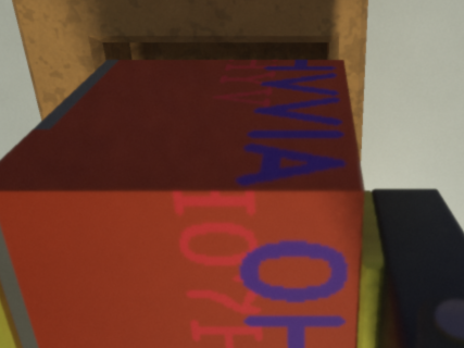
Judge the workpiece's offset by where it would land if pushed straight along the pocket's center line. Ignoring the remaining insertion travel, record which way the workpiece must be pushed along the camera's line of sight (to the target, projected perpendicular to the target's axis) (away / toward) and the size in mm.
Away, 1.7 mm
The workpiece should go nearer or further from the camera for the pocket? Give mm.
Further, 1.7 mm.
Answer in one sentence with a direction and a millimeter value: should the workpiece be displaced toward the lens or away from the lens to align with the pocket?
It should be displaced 1.7 mm away from the lens.
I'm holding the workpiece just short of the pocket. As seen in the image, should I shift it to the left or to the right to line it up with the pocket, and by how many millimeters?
To the left, 2.7 mm
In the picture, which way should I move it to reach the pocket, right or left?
left
